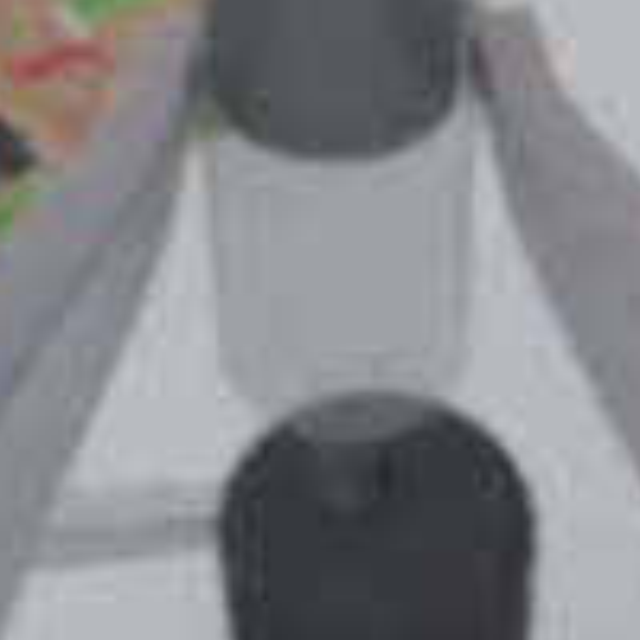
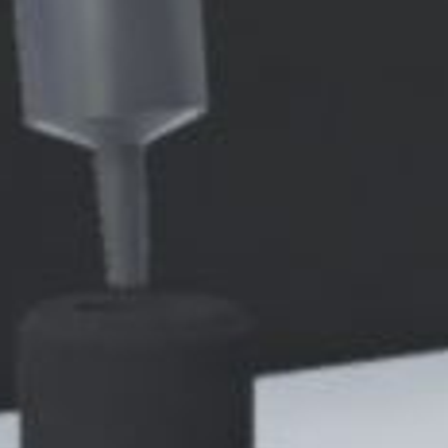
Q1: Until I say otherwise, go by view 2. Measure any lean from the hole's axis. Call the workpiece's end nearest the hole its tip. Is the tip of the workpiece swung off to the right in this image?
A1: Yes.
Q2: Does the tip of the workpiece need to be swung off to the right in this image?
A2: No.
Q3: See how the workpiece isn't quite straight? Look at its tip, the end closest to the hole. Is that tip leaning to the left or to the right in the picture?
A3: Right
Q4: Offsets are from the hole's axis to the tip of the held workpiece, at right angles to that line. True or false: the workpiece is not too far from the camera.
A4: True
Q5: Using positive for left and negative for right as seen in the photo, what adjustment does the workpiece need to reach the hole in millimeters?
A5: +3.4 mm
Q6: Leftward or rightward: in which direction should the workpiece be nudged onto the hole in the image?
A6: Leftward
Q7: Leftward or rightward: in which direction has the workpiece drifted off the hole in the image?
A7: Rightward
